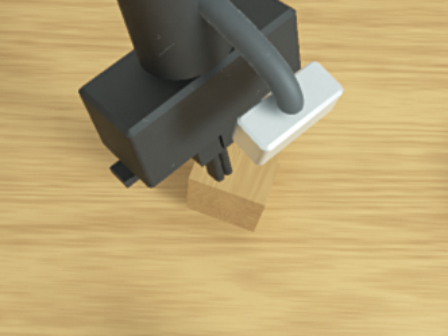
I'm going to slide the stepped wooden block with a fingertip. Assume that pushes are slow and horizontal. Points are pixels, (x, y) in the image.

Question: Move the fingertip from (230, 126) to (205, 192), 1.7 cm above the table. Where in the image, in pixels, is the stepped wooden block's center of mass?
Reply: (233, 178)

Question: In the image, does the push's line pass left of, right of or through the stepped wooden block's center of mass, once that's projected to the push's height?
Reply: Left of it

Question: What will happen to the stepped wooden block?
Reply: It slides, and turns counterclockwise by about 40° (seen from above).
